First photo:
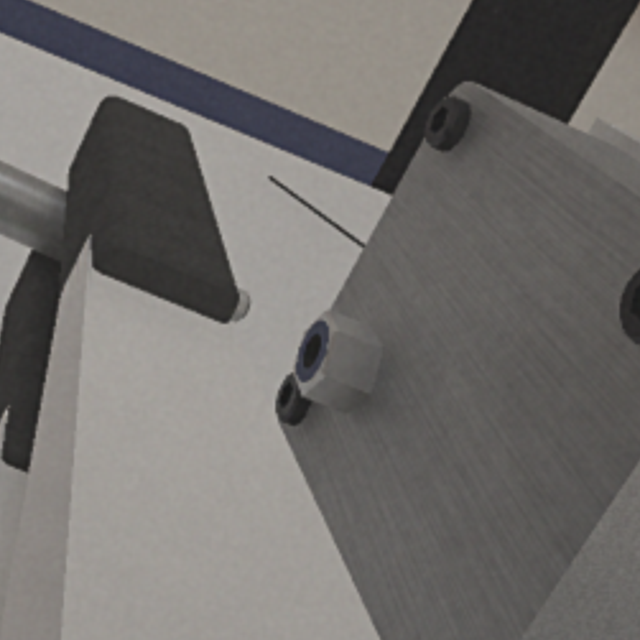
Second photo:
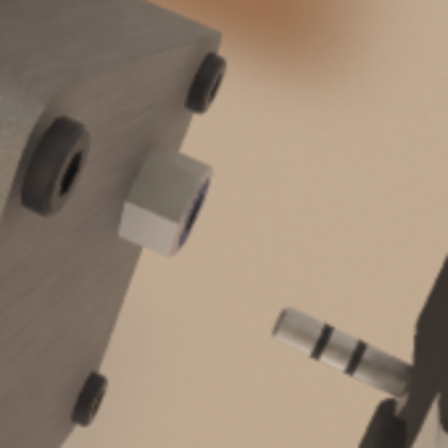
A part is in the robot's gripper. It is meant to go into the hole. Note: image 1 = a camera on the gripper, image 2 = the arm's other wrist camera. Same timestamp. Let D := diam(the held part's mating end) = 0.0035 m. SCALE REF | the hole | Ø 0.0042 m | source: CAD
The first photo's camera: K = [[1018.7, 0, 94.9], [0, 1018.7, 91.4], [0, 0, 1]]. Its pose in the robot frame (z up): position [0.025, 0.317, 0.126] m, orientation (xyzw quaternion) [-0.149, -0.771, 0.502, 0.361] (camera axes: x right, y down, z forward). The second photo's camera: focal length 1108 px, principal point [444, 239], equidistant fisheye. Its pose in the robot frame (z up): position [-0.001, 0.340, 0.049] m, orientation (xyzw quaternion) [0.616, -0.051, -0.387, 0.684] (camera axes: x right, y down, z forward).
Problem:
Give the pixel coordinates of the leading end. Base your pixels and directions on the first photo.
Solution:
[244, 308]
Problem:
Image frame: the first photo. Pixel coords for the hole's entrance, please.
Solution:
[312, 350]
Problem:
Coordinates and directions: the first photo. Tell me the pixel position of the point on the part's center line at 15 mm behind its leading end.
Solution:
[118, 251]
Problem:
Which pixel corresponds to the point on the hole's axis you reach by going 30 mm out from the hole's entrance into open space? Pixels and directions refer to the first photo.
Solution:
[72, 253]
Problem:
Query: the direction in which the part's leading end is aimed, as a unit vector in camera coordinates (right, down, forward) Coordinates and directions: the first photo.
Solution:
[0.89, 0.43, 0.13]
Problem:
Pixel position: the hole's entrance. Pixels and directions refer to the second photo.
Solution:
[194, 213]
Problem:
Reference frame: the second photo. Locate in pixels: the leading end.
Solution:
[276, 320]
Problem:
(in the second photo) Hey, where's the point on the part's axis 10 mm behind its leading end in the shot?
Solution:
[372, 365]
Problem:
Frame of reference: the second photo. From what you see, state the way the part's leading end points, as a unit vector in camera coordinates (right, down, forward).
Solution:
[-0.89, -0.44, -0.10]
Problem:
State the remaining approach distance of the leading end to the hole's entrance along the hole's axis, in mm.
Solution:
11.9 mm
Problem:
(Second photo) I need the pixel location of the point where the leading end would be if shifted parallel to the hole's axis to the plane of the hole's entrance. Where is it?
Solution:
[162, 270]
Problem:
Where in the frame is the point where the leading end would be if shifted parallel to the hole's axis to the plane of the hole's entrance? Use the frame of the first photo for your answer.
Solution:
[344, 349]
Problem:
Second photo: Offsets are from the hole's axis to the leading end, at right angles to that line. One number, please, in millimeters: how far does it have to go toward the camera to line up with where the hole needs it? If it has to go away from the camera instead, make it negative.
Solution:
-5.0 mm
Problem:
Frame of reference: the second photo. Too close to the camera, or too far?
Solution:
Too close.
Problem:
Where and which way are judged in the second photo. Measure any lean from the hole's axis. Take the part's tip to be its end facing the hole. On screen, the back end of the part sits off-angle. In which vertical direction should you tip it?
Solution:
Up
